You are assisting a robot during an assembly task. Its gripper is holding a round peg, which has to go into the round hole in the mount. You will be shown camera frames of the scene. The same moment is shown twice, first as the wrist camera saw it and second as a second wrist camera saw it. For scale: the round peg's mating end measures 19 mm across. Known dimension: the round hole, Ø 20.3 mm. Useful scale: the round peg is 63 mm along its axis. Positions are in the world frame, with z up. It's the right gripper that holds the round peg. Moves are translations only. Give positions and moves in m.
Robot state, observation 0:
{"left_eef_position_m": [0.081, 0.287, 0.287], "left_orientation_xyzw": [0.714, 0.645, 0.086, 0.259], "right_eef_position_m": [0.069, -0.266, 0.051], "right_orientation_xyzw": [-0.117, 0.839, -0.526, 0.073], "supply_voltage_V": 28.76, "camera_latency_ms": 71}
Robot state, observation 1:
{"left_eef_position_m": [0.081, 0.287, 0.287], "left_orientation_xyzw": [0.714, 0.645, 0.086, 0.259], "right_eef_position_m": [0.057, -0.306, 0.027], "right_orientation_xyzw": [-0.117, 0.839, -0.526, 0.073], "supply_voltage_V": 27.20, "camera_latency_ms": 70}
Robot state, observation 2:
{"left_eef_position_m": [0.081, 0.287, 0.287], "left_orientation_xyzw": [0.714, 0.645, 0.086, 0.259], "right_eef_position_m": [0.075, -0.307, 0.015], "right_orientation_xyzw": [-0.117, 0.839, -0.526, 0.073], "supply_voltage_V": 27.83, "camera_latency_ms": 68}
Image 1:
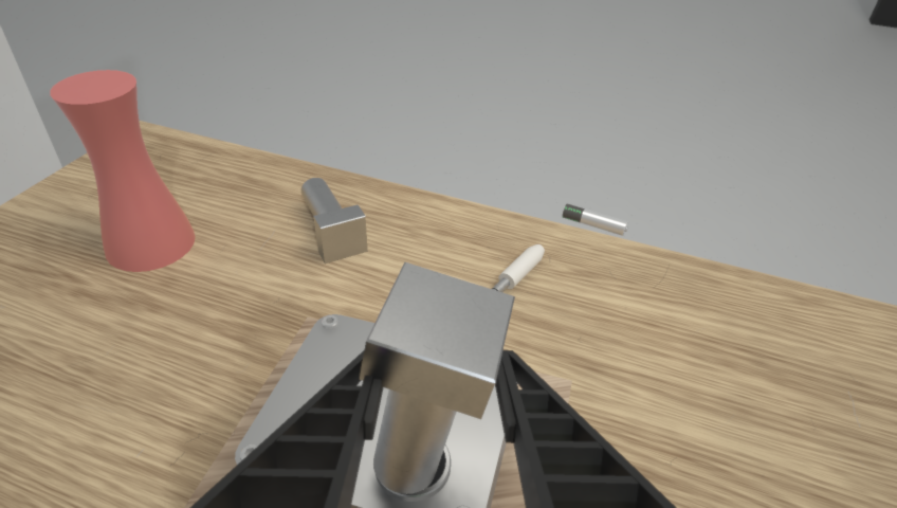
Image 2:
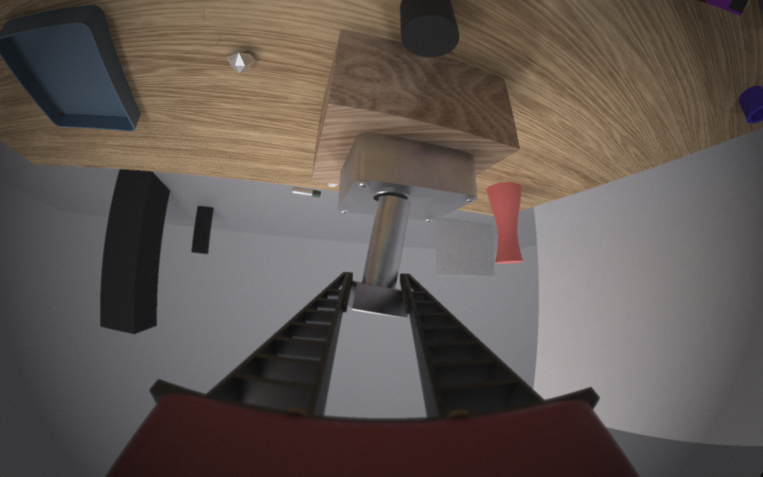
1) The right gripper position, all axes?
[0.075, -0.307, 0.015]
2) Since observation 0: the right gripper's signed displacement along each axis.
[0.006, -0.041, -0.036]
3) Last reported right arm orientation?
[-0.117, 0.839, -0.526, 0.073]
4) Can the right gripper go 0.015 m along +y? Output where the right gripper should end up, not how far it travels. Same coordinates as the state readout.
[0.075, -0.292, 0.015]
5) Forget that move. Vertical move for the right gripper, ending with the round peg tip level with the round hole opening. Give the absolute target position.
[0.075, -0.307, 0.012]
